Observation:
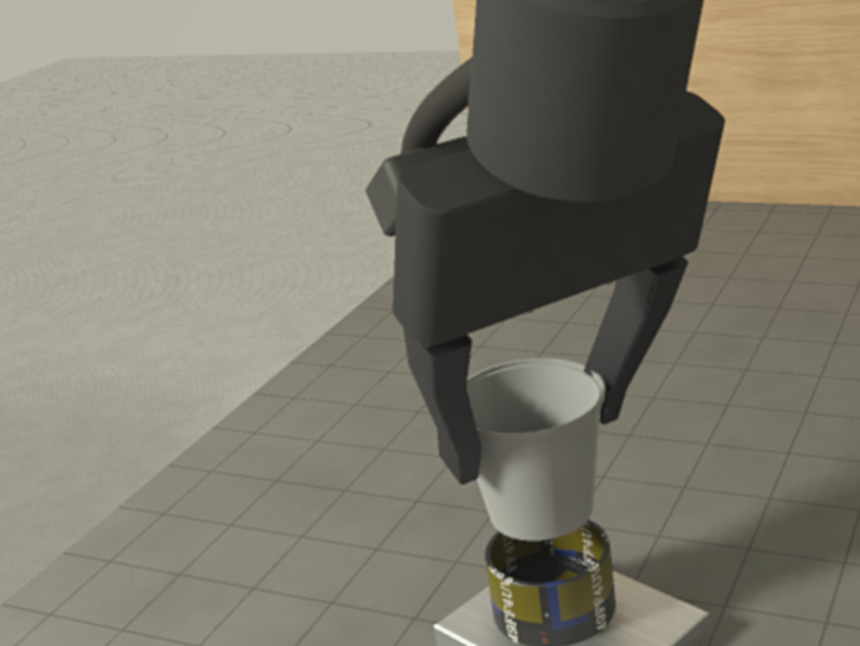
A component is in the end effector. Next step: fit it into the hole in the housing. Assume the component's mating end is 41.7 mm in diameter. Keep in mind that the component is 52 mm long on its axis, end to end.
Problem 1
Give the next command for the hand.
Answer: It's lined up and straight, so guide it straight in.

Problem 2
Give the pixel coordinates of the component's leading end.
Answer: (541,509)

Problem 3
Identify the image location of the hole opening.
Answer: (547,547)

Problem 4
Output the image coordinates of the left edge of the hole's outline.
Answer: (489,554)

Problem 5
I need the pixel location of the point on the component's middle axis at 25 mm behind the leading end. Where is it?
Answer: (534,455)

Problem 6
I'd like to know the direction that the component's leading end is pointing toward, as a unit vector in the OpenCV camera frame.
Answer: [0.12, 0.93, 0.34]

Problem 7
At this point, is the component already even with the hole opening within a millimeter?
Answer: no

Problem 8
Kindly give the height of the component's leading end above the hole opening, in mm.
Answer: 18

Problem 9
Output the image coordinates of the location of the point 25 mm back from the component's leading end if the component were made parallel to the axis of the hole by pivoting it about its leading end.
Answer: (535,455)

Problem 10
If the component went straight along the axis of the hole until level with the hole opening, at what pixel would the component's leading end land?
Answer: (546,548)

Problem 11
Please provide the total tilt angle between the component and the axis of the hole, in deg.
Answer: 1

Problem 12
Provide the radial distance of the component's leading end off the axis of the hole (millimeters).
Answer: 0
